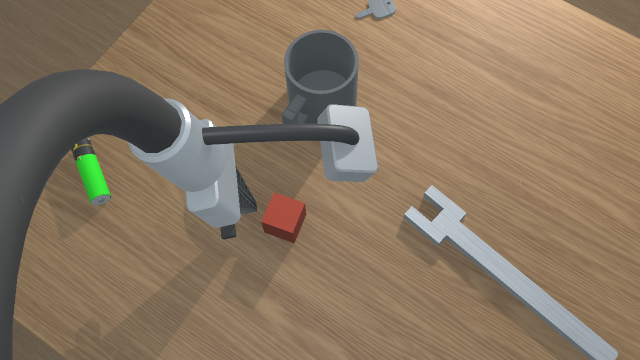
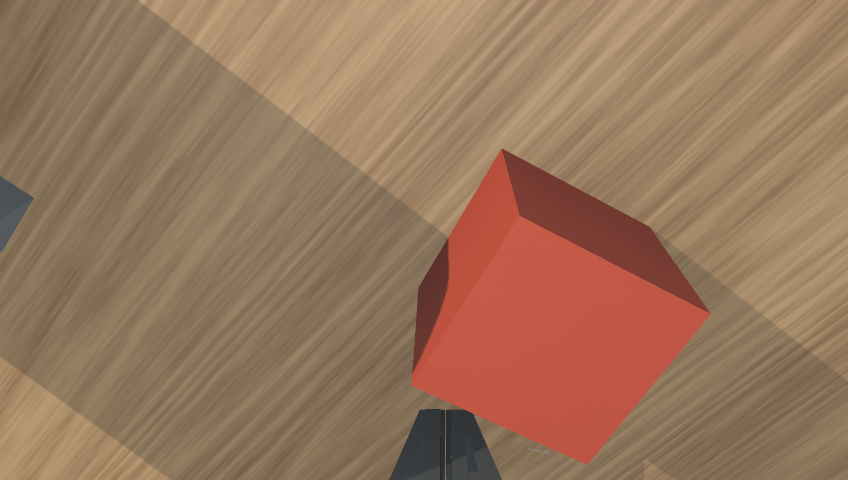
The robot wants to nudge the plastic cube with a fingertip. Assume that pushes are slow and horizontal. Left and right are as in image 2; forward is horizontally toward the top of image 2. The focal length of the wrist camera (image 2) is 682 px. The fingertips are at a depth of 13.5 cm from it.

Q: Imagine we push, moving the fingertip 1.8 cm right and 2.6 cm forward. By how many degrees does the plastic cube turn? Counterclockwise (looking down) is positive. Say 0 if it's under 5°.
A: 25

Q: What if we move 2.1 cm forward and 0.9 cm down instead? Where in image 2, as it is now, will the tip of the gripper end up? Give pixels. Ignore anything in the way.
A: (448, 310)
